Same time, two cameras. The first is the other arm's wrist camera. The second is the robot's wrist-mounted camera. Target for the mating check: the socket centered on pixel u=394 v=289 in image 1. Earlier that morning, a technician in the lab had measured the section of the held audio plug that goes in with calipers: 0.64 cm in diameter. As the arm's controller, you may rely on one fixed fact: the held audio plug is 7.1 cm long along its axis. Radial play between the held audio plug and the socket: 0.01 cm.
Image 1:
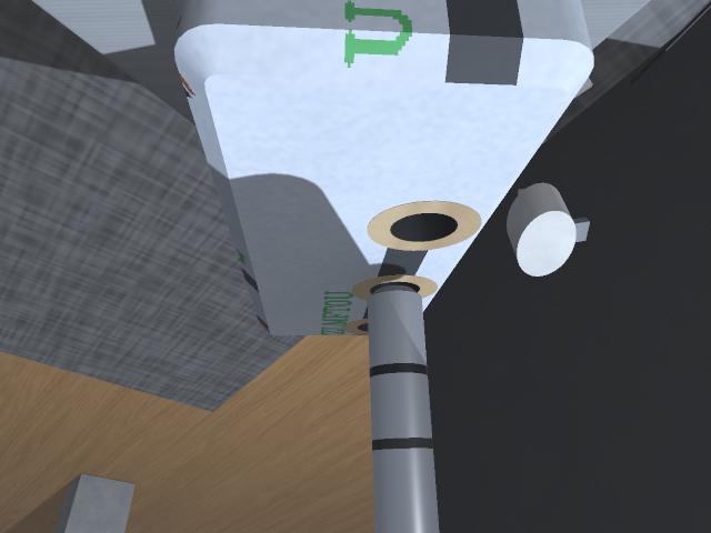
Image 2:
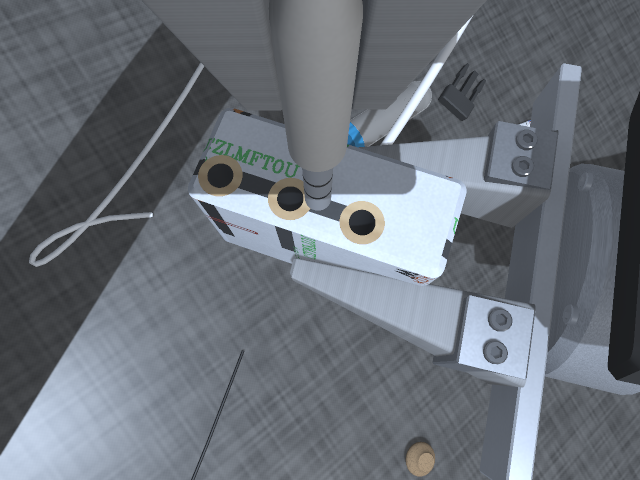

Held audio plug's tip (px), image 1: [394, 291]
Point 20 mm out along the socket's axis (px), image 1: [403, 451]
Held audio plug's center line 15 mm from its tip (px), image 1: [401, 425]
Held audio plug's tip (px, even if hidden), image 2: [318, 199]
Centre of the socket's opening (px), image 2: [290, 198]
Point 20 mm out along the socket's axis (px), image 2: [284, 166]
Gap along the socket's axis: 2.6 mm
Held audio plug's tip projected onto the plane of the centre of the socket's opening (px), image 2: [318, 202]
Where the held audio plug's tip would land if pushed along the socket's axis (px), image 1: [392, 271]

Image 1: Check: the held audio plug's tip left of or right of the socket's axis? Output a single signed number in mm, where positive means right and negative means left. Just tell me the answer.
-0.1

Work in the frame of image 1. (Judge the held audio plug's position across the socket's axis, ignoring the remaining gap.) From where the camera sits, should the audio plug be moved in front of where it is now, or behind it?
behind

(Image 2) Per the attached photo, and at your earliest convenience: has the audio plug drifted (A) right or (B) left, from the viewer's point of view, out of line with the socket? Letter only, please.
A

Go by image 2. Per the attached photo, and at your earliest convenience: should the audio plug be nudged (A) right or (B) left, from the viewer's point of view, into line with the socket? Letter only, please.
B
